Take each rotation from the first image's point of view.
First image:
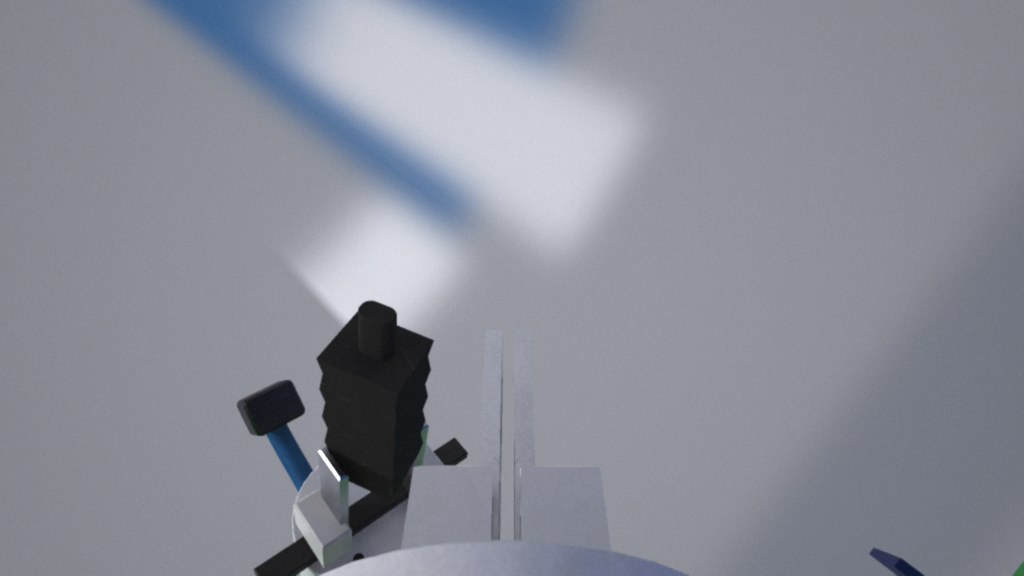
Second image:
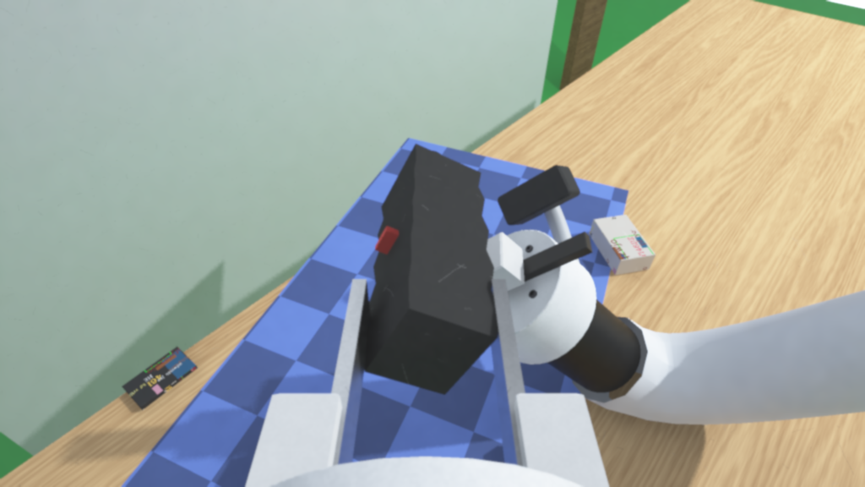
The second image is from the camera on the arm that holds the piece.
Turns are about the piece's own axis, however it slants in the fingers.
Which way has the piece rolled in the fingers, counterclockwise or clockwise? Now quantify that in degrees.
Counterclockwise, 27 degrees
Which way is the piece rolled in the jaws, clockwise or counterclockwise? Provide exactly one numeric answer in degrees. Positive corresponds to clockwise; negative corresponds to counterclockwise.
-27
